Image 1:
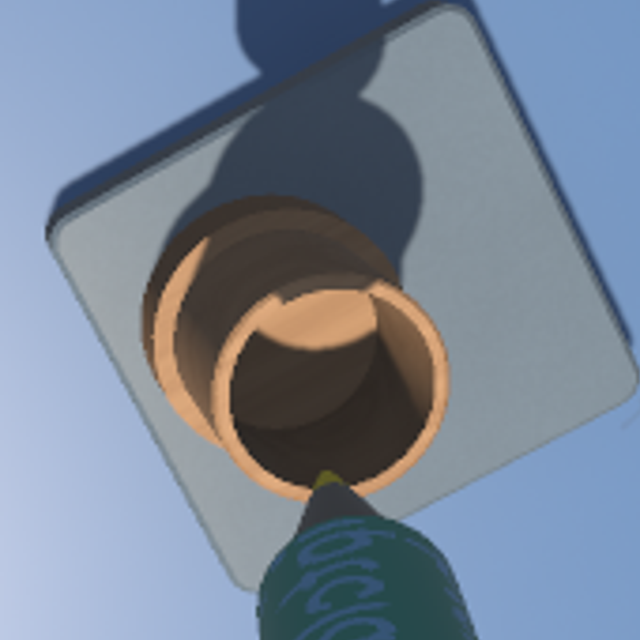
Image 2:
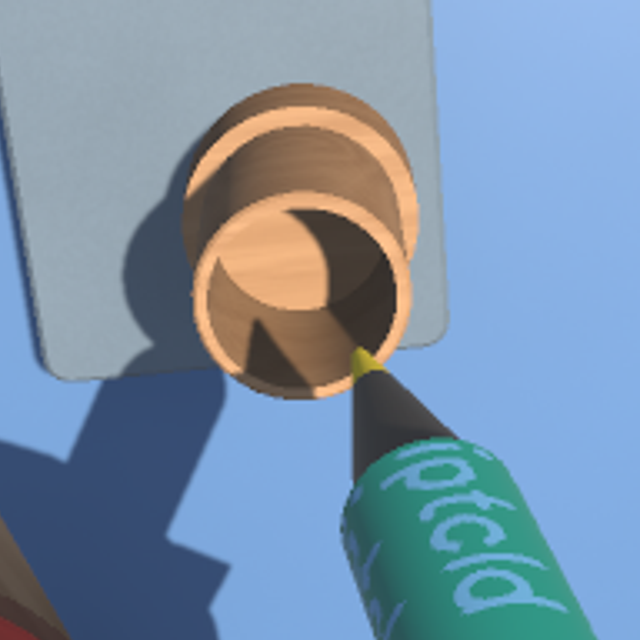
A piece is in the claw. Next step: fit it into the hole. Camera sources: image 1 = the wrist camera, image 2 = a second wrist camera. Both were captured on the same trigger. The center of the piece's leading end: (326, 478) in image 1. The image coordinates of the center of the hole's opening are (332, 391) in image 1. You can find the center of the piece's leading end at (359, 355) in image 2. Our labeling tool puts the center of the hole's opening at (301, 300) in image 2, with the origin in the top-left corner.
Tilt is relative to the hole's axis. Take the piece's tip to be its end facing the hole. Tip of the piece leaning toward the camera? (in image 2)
Yes
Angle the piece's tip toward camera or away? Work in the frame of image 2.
away
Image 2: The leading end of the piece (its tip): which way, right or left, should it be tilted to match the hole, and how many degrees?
Right, 8.1°
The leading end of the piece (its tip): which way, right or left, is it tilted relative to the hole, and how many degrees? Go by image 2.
Left, 8.1°
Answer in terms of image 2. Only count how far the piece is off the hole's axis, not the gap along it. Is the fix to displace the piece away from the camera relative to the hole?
Yes
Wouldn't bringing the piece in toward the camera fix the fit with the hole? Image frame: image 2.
No
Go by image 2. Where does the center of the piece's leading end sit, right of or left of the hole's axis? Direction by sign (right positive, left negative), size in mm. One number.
5.1
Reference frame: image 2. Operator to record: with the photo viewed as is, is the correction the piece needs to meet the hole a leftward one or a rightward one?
Leftward
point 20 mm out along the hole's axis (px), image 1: (386, 449)
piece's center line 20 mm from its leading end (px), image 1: (345, 557)
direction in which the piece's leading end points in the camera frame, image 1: [0.16, -0.33, 0.93]
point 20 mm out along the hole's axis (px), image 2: (303, 380)
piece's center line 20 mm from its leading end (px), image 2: (402, 455)
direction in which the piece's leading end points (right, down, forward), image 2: [-0.09, -0.54, 0.84]
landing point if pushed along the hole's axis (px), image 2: (353, 287)
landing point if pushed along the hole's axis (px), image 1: (284, 425)
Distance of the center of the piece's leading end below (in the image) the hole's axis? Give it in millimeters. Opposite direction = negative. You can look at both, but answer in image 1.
3.2
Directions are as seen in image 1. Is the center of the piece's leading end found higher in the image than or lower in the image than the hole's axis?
lower
